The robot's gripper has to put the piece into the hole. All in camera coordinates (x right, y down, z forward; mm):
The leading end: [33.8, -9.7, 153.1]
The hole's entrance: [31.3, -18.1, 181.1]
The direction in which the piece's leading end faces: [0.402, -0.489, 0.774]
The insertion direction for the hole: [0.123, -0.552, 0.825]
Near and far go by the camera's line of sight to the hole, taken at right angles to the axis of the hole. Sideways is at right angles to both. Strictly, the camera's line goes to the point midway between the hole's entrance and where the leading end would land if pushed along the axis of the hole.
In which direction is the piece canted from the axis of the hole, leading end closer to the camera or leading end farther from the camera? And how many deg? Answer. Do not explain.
4 deg farther

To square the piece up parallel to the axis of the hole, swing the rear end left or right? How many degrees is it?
16 deg right

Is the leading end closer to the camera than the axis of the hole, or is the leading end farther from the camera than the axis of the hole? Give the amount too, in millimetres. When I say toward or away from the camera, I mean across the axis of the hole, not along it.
7.4 mm closer

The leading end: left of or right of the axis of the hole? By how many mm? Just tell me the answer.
7.3 mm right
